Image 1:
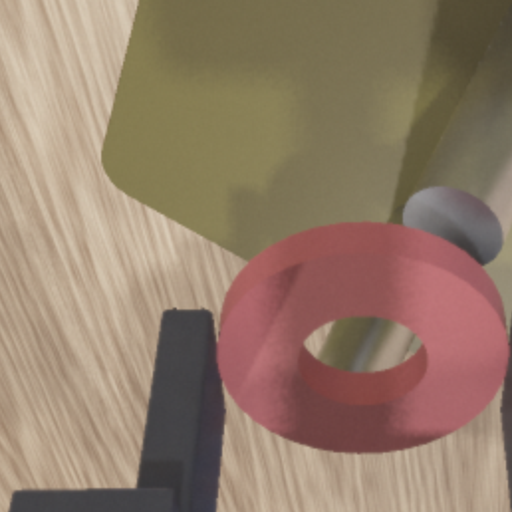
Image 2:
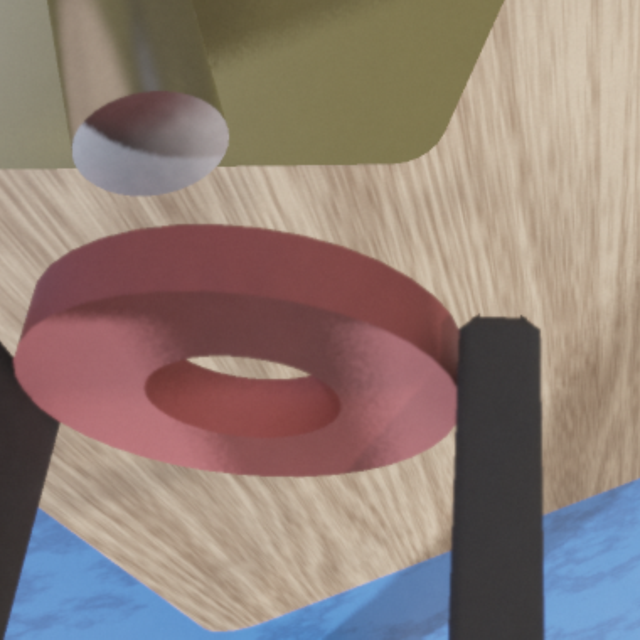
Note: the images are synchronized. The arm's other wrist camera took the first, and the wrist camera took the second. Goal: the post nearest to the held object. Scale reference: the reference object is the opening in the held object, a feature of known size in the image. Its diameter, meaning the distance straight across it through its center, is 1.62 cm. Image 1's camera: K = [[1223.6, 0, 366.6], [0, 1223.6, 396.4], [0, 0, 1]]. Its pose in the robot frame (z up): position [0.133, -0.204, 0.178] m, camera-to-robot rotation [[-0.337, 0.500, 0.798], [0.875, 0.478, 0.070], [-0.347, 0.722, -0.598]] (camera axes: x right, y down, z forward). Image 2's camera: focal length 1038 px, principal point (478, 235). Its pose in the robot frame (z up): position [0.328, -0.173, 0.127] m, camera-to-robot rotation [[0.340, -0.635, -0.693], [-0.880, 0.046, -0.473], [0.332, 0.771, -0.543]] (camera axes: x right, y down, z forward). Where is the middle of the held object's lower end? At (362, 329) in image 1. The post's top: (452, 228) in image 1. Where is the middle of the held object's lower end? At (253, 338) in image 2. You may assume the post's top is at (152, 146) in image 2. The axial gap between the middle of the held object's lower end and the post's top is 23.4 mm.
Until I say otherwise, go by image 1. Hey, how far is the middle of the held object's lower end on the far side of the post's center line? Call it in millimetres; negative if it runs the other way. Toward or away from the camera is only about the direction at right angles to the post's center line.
0.0
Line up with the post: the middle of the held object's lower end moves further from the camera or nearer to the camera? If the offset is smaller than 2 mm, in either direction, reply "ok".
ok
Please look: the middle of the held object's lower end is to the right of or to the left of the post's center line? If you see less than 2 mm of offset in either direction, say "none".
left
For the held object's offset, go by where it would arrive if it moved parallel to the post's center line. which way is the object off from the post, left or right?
left
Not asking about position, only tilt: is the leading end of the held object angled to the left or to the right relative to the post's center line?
left
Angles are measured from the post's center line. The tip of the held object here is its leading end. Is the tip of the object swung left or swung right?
It's swung left.
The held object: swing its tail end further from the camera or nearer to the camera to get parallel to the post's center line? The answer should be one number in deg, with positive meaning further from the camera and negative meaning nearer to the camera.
8
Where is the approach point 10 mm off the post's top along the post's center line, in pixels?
(429, 276)
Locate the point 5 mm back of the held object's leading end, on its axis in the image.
(363, 357)
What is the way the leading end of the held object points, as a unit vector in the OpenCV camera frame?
[-0.01, -0.75, 0.66]
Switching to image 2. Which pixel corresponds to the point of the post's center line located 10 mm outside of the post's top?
(170, 225)
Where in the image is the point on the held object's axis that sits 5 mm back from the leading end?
(245, 391)
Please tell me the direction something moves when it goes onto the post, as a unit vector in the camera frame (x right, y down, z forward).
[-0.33, -0.77, 0.54]
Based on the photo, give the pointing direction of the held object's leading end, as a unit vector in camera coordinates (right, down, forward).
[0.02, -0.84, 0.55]
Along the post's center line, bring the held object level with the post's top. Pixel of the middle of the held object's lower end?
(202, 143)
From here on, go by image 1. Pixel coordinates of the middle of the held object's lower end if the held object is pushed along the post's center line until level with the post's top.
(421, 213)
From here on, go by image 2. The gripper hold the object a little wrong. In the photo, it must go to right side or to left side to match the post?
Left side
